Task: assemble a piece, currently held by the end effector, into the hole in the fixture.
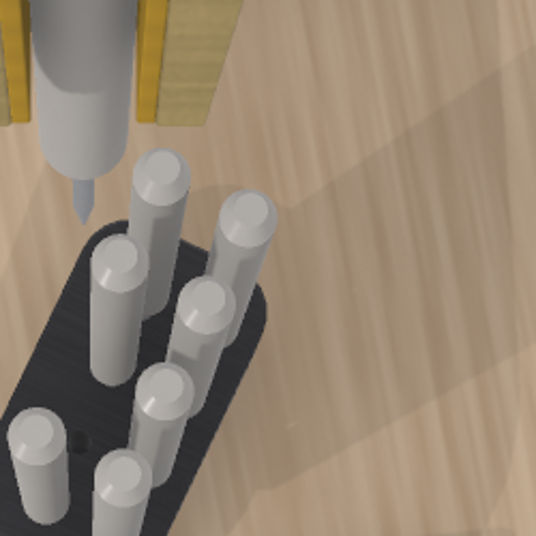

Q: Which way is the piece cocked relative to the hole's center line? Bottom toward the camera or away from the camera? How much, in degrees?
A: 0.0°
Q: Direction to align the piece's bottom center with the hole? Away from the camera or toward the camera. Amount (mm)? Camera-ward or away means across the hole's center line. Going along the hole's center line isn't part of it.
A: toward, 0.1 mm
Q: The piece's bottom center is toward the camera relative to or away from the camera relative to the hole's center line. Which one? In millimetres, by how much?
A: away, 0.1 mm
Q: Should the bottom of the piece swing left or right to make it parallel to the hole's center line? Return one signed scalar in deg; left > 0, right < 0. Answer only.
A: 0.0
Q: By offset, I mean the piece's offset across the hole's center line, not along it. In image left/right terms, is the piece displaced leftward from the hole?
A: No
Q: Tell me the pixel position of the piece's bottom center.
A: (83, 224)
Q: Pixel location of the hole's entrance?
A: (79, 442)
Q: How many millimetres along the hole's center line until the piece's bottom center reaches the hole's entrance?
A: 71.2 mm
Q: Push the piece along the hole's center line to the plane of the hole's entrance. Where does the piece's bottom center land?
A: (83, 442)
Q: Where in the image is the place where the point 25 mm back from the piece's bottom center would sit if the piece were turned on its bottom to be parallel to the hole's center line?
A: (83, 53)
